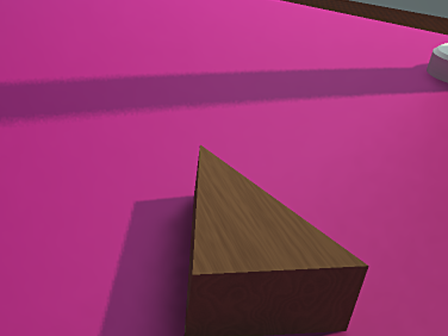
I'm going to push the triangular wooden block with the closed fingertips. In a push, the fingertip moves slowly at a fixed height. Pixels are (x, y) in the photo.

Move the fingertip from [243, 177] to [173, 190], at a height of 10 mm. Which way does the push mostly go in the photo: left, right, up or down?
left

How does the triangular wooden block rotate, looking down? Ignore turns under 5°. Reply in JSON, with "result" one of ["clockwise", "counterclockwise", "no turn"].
{"result": "counterclockwise"}
